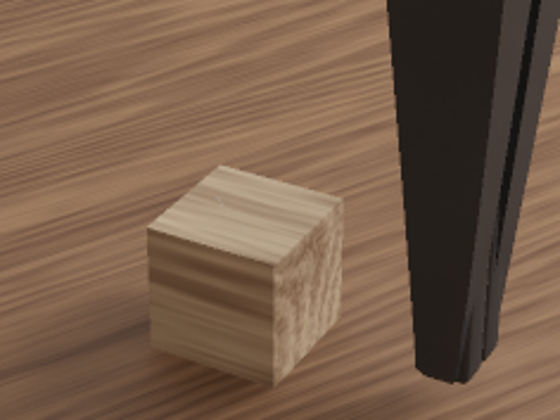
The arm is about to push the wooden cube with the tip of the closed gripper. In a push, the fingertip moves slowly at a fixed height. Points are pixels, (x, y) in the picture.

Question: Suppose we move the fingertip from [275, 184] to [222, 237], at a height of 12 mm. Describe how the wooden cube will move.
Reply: It slides, and turns counterclockwise by about 25° (seen from above).
